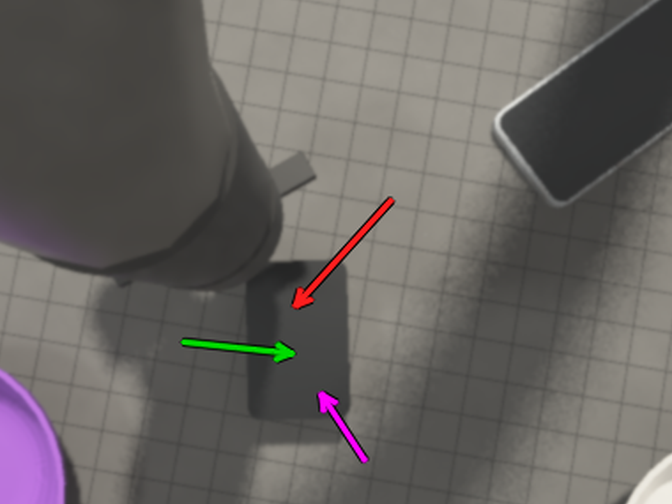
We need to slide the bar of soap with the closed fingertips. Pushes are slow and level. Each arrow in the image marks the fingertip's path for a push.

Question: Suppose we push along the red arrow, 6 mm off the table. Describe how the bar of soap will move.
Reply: It slides, and turns counterclockwise by about 20° (seen from above).
